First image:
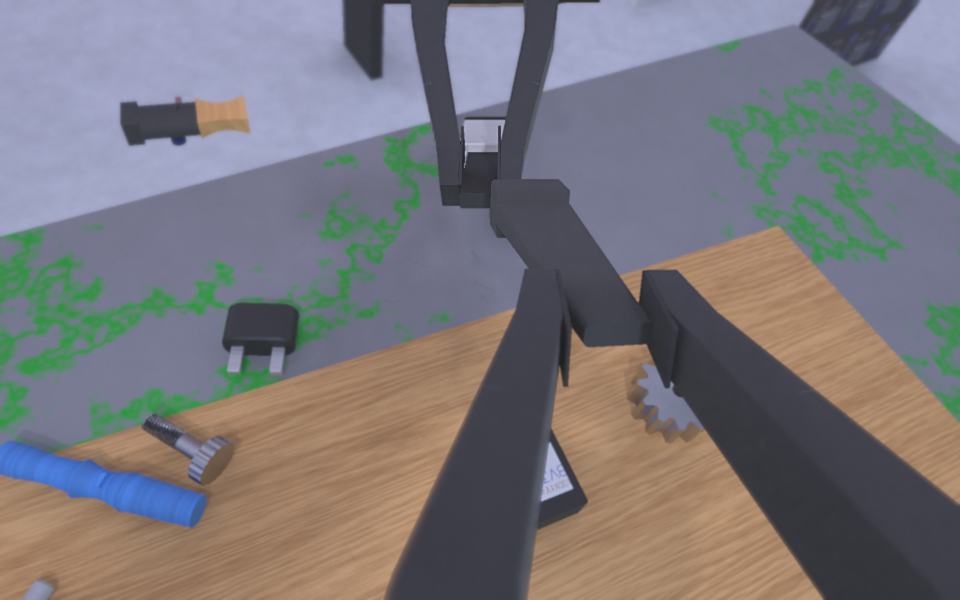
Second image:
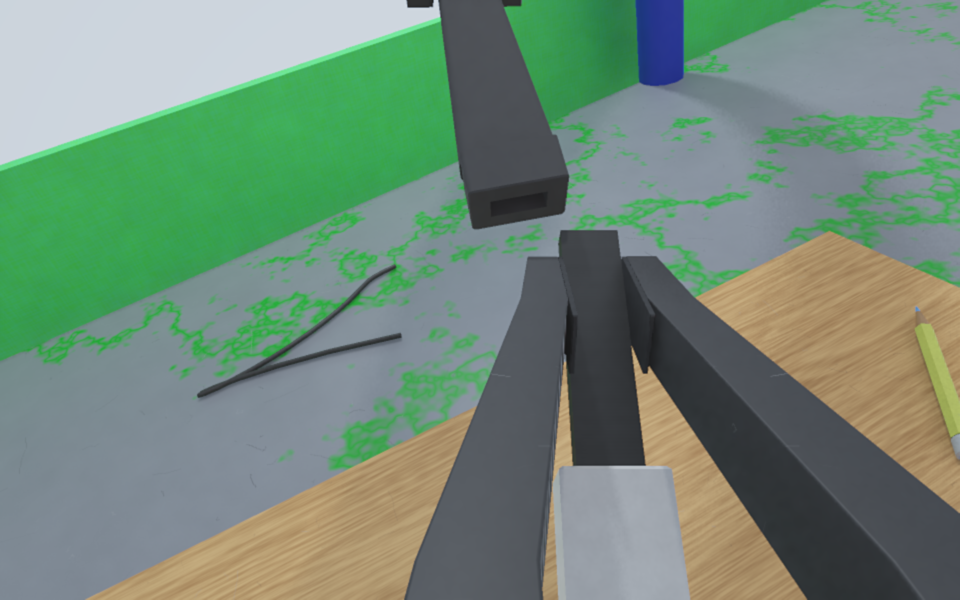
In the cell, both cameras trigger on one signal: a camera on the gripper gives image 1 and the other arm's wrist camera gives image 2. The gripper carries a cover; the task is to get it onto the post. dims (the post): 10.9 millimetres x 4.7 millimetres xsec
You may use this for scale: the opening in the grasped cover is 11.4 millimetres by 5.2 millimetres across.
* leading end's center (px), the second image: [519, 204]
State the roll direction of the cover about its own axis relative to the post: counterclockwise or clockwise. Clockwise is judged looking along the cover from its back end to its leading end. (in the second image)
clockwise
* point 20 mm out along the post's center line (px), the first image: [476, 226]
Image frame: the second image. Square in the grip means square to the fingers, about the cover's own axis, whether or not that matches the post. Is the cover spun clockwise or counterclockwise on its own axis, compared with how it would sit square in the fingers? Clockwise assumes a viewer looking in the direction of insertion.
clockwise
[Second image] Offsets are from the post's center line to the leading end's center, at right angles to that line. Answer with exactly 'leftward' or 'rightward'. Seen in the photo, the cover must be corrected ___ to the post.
rightward
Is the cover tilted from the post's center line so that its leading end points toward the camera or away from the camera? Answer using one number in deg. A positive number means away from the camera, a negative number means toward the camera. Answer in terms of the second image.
3
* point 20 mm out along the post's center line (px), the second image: [579, 157]
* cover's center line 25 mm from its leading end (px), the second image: [495, 109]
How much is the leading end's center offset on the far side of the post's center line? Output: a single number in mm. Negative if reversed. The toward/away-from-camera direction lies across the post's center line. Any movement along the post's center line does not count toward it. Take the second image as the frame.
-3
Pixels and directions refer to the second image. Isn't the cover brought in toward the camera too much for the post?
Yes
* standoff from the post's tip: 7 mm
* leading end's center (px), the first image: [524, 202]
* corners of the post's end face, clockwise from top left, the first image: [459, 193], [497, 193], [497, 208], [460, 208]
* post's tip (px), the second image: [587, 236]
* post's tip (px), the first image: [478, 200]
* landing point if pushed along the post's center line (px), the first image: [523, 194]
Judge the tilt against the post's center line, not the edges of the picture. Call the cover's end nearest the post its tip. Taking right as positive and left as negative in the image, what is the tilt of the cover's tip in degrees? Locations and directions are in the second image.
10°
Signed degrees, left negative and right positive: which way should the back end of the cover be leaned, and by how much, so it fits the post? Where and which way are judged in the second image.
+10°
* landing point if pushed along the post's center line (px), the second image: [519, 231]
